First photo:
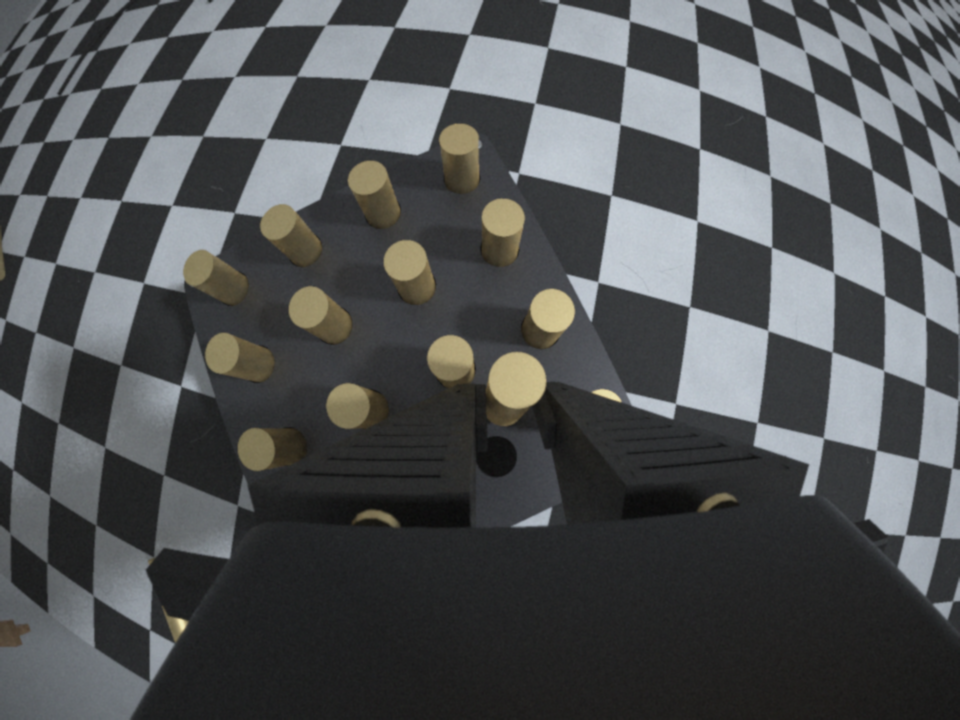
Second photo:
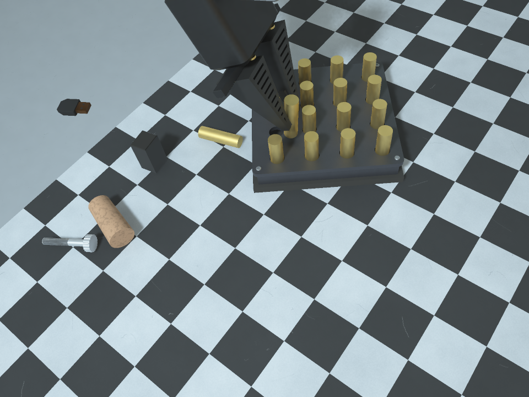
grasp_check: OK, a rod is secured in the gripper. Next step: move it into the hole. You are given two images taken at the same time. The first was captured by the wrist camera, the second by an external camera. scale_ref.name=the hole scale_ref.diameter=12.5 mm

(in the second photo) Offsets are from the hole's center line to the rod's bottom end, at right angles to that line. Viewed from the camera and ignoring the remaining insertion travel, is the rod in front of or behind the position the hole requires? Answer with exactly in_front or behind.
in_front
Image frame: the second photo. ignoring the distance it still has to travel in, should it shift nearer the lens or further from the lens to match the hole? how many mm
further from the lens, 8.4 mm
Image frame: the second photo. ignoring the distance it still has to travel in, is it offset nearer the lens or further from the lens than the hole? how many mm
nearer the lens, 8.4 mm
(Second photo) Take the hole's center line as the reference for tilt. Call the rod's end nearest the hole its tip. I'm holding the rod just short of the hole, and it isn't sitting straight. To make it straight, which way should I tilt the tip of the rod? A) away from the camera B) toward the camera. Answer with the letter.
B
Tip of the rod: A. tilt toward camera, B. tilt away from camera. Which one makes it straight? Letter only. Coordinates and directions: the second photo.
A
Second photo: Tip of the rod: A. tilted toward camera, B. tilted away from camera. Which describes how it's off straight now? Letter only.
B
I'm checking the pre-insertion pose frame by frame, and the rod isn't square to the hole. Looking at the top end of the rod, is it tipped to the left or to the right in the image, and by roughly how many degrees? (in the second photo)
To the right, about 4°
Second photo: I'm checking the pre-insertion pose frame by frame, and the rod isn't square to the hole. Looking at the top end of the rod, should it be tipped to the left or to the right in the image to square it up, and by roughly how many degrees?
To the left, about 4°
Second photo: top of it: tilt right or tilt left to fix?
left
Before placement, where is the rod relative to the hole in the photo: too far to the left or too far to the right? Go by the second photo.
It's too far to the right.
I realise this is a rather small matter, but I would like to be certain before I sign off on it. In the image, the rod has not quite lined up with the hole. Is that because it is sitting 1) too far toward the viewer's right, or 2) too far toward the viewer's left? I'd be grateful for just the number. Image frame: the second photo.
1
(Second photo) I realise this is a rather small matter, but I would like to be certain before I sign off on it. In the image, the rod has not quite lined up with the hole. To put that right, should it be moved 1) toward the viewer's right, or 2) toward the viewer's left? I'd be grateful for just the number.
2
